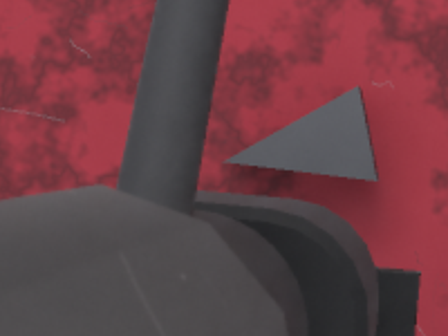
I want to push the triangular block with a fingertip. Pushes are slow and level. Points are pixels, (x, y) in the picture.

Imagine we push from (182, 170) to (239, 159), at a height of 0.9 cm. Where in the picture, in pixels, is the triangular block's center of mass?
(322, 143)

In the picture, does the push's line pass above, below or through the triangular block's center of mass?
Through it

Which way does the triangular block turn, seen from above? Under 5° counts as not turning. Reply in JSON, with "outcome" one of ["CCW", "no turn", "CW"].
{"outcome": "no turn"}
